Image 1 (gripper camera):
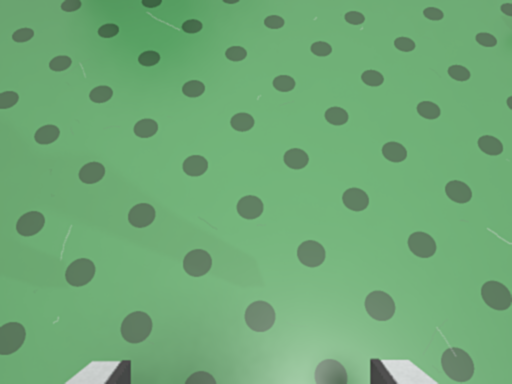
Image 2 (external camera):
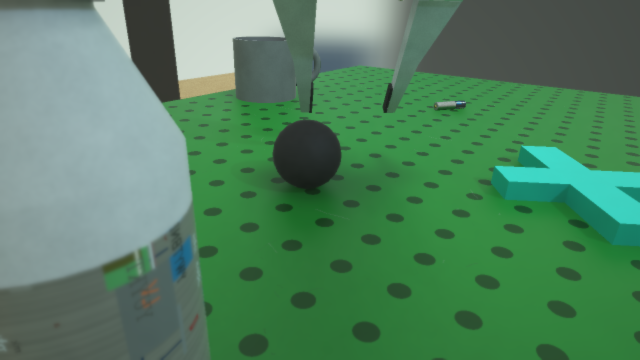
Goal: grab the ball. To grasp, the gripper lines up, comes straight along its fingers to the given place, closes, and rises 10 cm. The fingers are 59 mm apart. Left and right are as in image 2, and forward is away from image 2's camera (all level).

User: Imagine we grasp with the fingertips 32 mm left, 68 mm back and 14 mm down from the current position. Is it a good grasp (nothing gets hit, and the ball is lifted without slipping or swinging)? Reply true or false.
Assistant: true
